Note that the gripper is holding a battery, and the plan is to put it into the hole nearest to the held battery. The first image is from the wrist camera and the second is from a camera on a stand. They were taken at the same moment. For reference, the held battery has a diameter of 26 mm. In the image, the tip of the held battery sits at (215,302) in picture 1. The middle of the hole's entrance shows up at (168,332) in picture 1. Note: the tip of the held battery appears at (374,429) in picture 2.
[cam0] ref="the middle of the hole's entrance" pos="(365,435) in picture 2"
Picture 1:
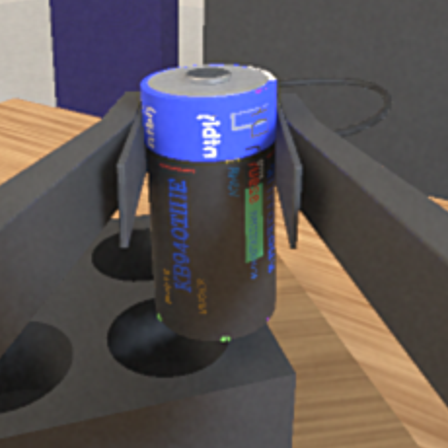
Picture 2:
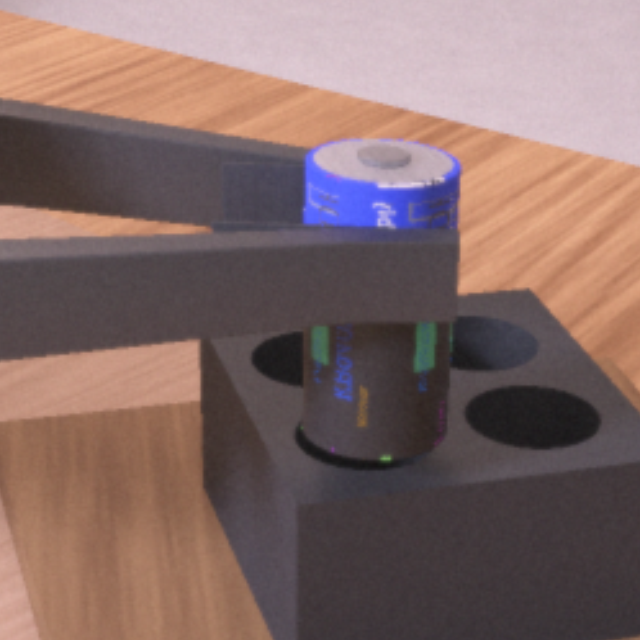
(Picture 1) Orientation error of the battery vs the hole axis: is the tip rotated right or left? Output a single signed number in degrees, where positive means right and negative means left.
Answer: 2.5

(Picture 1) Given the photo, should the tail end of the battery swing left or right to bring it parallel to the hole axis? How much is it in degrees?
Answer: right, 2.5°

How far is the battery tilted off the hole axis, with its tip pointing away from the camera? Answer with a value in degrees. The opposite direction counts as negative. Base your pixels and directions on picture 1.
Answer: -0.5

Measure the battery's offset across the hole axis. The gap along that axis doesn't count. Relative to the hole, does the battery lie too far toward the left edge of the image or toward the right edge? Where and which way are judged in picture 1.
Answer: It lies too far toward the right edge.

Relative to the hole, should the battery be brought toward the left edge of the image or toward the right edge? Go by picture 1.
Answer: It should be brought toward the left edge.

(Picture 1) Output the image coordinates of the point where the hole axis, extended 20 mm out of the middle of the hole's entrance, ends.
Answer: (168,251)

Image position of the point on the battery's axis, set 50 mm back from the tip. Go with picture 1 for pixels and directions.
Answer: (208,79)

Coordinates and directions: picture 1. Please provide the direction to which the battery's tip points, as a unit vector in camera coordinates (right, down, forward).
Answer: [0.03, 0.96, 0.28]

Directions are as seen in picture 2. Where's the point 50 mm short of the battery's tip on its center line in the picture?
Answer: (383,160)

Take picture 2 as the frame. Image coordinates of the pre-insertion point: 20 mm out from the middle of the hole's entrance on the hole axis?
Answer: (368,338)

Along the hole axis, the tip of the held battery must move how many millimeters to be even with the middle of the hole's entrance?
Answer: 7 mm

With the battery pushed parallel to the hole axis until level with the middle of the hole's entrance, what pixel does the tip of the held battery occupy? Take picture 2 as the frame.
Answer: (373,462)

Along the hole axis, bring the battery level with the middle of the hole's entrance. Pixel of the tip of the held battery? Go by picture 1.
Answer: (215,328)
